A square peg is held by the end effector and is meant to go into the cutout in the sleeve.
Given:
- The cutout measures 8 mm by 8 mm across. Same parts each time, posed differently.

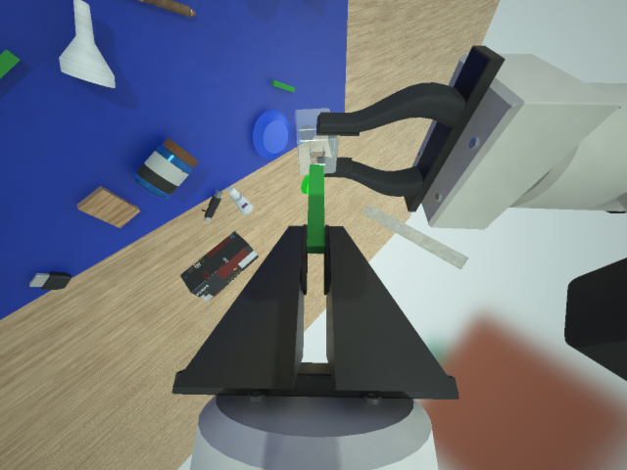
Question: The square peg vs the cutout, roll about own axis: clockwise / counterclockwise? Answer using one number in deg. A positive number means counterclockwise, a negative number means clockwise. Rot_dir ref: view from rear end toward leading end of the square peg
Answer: 0.0

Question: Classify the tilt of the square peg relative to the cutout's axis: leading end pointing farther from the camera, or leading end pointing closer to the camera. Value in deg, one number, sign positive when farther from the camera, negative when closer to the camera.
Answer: -5.2

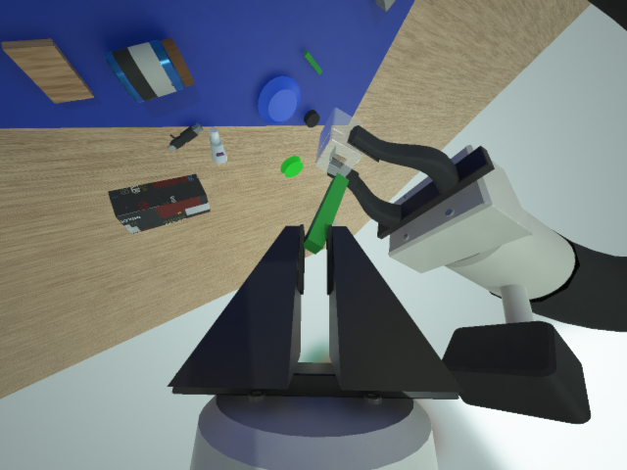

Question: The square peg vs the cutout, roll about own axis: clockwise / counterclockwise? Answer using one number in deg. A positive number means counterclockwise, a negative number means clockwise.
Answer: 0.0

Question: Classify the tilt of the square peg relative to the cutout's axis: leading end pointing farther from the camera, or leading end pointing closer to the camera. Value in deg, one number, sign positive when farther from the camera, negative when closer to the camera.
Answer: 6.1

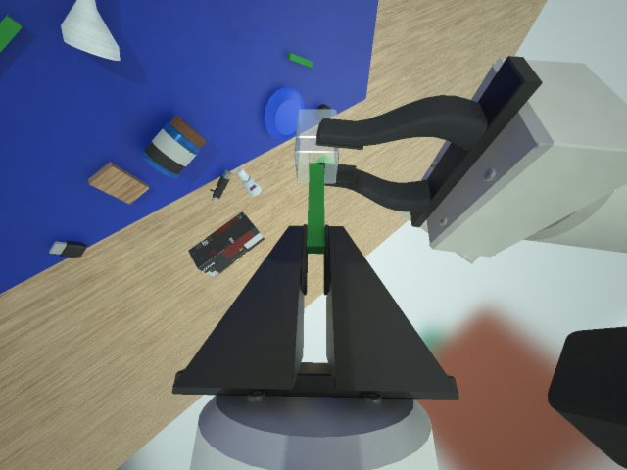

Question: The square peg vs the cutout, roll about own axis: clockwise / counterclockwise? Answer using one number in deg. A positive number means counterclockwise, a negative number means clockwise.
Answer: 0.0

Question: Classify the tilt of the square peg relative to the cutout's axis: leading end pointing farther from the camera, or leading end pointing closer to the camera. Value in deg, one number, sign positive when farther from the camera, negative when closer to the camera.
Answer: 0.0

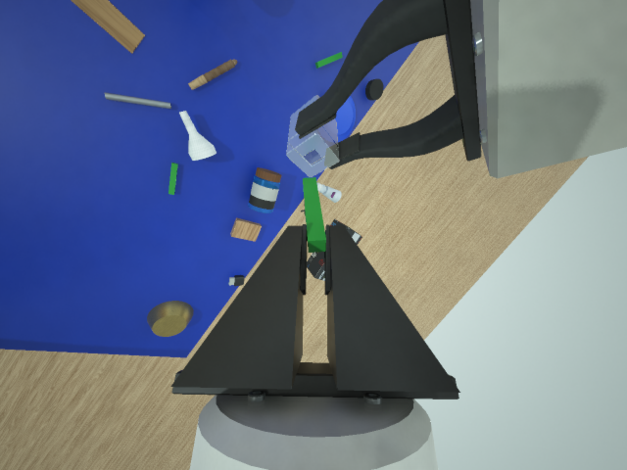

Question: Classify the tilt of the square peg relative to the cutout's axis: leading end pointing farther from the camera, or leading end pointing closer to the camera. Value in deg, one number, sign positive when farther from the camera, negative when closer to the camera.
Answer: 14.1

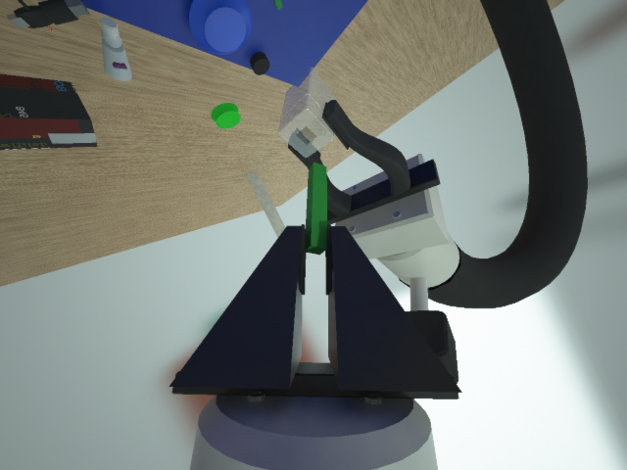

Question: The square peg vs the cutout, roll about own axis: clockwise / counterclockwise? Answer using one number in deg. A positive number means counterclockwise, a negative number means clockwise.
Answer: 24.2

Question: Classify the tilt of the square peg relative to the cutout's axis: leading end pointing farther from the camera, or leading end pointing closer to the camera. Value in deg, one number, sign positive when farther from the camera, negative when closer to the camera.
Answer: 2.6

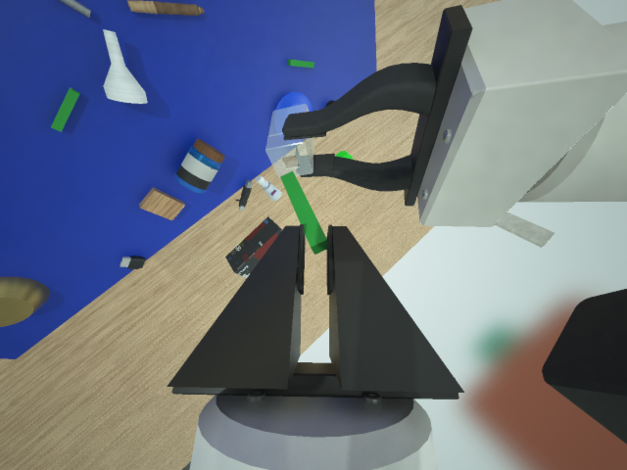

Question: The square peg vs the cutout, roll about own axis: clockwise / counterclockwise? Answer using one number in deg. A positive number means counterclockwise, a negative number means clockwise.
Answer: 1.5

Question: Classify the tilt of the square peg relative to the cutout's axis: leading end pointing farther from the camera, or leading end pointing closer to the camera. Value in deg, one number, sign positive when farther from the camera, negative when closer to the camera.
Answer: 10.0

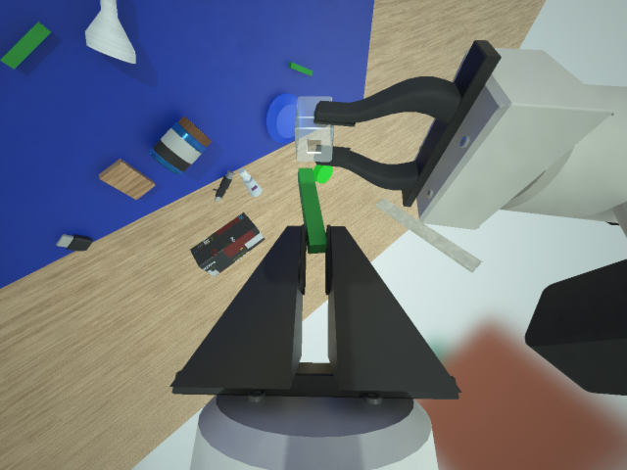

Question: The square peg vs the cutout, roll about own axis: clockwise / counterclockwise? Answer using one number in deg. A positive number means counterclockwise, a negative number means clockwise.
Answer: -7.1

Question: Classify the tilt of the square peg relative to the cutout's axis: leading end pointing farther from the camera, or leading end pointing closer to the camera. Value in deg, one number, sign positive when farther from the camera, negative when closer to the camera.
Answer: 0.6

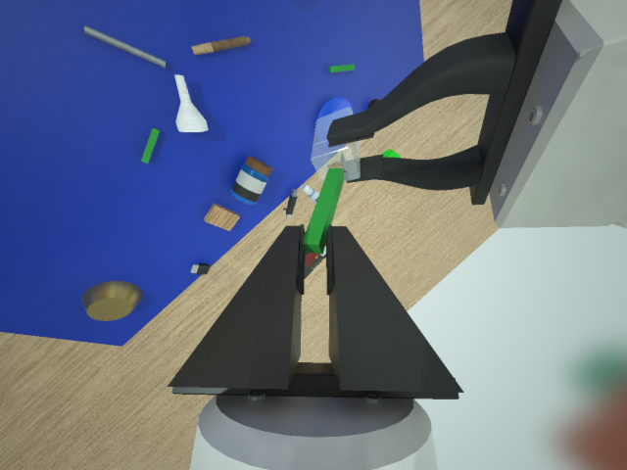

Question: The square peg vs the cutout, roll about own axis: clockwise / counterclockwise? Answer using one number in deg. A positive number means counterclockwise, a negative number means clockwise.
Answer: -8.6

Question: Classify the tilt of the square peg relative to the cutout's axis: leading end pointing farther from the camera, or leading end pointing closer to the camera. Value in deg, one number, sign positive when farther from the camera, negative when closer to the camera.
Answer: 2.0
